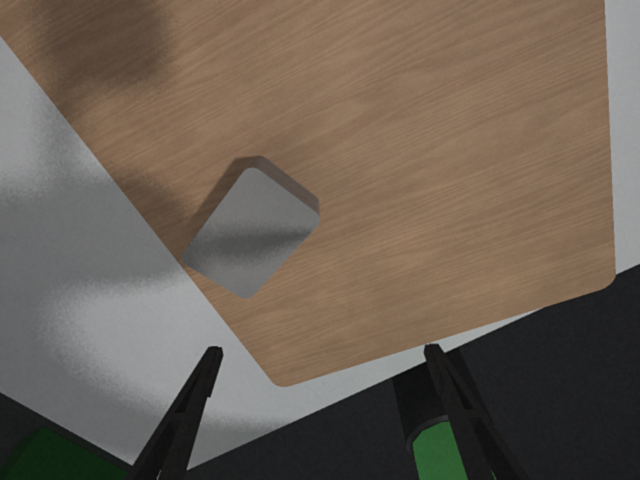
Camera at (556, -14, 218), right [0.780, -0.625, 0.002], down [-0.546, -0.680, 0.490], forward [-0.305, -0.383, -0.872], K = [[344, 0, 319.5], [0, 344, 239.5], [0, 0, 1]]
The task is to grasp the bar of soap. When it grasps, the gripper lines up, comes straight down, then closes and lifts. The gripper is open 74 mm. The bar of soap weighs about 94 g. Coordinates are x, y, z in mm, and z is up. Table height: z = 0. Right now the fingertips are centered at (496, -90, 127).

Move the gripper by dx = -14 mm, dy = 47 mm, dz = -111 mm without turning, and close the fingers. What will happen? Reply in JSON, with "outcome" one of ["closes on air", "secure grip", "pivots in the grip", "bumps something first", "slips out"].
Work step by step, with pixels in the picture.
Open fingertips: (195, 177) and (316, 176)
Their height above the table: 16 mm
Way in: clear.
The fingers overlap it by 9 mm from their tips.
They meet a corner or a slope.
That's too steep for friction to hold.
Answer: {"outcome": "slips out"}
